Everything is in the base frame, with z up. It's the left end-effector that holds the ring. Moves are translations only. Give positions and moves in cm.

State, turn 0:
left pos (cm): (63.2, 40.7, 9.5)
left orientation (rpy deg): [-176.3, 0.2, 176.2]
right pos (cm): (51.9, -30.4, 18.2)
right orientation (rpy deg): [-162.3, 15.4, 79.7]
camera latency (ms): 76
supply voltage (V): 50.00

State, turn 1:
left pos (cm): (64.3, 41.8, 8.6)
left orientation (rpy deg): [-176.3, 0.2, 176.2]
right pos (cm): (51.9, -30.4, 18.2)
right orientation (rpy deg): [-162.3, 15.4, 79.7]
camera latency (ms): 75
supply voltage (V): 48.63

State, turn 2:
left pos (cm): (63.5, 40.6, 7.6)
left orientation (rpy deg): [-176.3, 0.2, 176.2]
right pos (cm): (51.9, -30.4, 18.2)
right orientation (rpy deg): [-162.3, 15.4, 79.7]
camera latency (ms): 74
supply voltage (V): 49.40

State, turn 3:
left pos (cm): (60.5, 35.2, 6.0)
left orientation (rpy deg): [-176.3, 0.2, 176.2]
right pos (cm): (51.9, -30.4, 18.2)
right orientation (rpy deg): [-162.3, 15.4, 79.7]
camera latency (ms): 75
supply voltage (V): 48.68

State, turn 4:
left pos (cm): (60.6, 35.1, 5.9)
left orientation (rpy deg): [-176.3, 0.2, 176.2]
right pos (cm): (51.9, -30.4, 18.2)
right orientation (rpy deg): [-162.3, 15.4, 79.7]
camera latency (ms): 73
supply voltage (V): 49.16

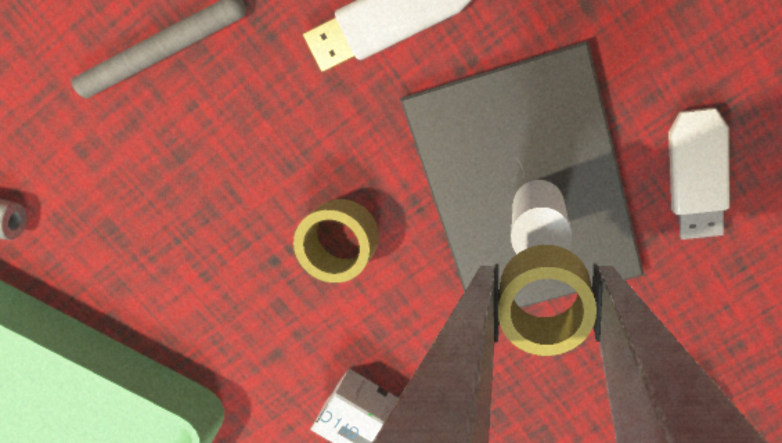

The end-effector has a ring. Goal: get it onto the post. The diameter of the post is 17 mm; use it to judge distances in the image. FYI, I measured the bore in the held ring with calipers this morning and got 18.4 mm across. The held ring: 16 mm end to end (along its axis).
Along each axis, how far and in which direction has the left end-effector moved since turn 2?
(-2.9, -5.5, -1.7)

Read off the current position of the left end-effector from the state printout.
(60.6, 35.1, 5.9)

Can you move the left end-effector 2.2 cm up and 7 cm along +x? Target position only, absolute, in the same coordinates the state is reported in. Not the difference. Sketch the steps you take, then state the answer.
Now at (60.6, 35.1, 5.9)
Move by (7.0, 0.0, 2.2)
x: 60.6 + 7.0 = 67.6
y: 35.1 + 0.0 = 35.1
z: 5.9 + 2.2 = 8.1
Answer: (67.6, 35.1, 8.1)
